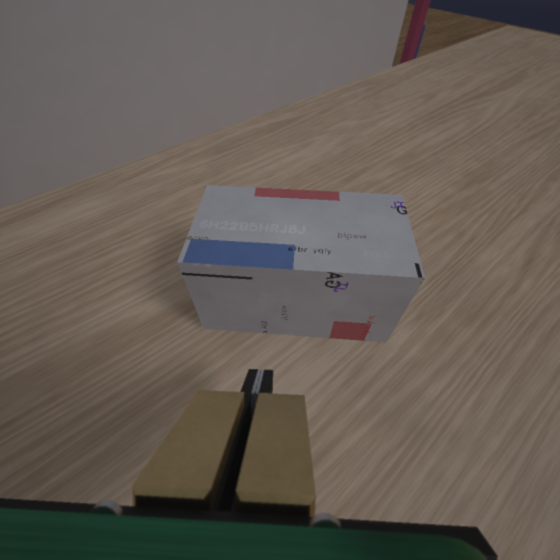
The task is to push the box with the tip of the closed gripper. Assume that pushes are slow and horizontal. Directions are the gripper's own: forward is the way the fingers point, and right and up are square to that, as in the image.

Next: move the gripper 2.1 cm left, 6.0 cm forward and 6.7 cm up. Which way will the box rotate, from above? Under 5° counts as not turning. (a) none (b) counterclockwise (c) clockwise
c

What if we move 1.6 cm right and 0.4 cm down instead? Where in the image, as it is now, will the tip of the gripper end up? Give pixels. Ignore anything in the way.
[298, 400]

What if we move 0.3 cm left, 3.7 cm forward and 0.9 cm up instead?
[262, 343]
